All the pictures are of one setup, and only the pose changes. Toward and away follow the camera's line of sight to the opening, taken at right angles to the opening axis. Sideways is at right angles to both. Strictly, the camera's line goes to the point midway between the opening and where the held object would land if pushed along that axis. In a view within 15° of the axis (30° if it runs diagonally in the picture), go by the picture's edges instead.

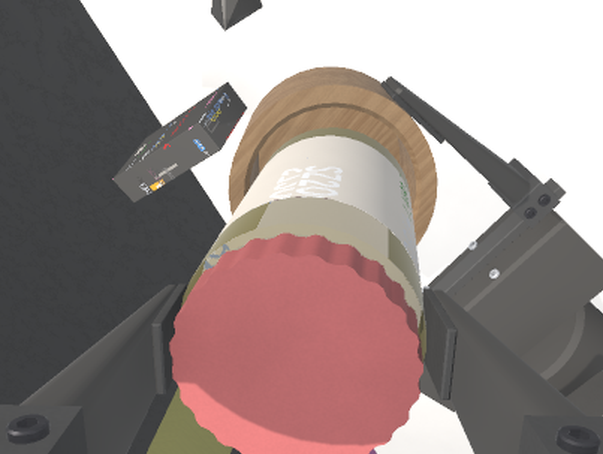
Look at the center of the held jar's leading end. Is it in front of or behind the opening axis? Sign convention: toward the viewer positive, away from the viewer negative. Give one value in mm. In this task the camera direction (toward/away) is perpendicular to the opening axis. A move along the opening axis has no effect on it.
-3.3
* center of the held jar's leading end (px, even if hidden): (332, 205)
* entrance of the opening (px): (332, 195)
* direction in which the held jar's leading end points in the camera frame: [0.12, -0.47, 0.87]

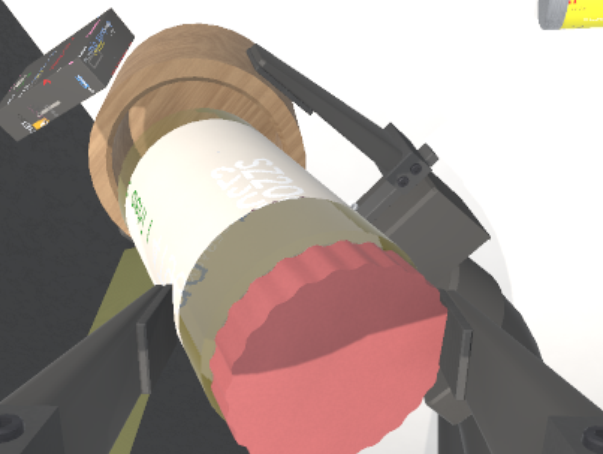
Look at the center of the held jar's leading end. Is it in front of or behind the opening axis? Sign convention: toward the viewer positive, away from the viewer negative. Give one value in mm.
-3.3
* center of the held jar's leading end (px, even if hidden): (199, 189)
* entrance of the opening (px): (199, 170)
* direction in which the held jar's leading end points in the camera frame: [-0.40, -0.52, 0.75]

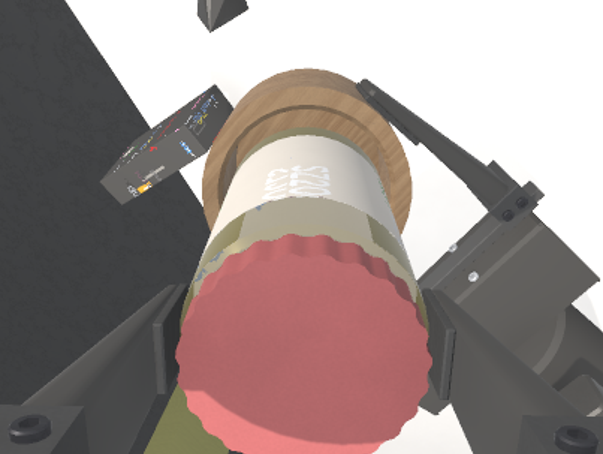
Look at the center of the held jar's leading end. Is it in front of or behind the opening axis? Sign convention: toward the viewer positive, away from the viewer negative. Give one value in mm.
-2.9
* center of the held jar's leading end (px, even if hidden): (306, 204)
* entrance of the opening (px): (306, 197)
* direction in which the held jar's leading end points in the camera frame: [0.02, -0.48, 0.88]

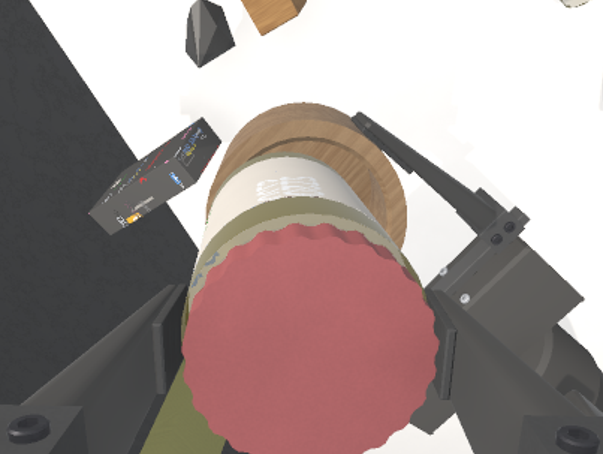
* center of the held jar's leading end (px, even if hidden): (284, 228)
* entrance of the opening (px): (306, 224)
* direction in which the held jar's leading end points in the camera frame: [-0.07, -0.38, 0.92]

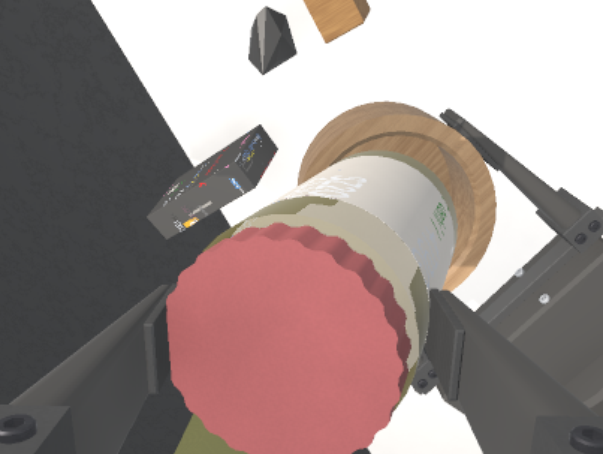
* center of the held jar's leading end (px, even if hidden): (378, 228)
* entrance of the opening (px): (394, 219)
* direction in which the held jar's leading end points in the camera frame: [0.31, -0.37, 0.87]

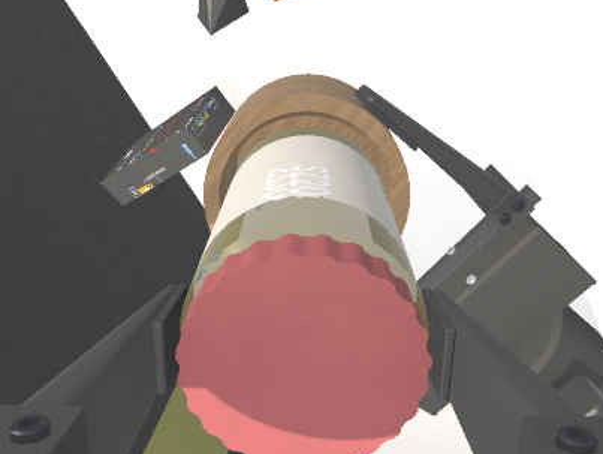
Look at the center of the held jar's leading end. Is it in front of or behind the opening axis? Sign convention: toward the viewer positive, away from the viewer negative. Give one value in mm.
0.0
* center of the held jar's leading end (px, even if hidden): (306, 204)
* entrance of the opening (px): (306, 202)
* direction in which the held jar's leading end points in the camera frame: [0.02, -0.48, 0.88]

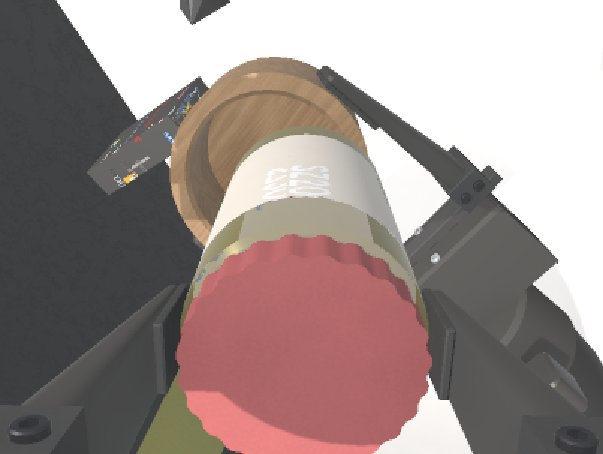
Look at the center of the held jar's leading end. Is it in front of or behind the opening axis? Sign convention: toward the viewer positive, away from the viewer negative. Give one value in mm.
-3.8
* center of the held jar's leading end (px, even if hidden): (305, 203)
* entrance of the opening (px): (269, 179)
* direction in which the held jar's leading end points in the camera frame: [0.01, -0.48, 0.88]

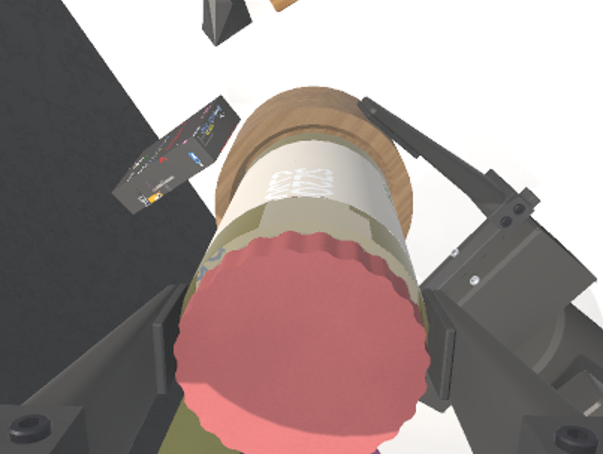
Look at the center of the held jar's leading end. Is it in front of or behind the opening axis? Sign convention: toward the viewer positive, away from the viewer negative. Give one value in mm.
4.3
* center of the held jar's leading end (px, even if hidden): (313, 210)
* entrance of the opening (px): (313, 210)
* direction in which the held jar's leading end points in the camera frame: [0.05, -0.45, 0.89]
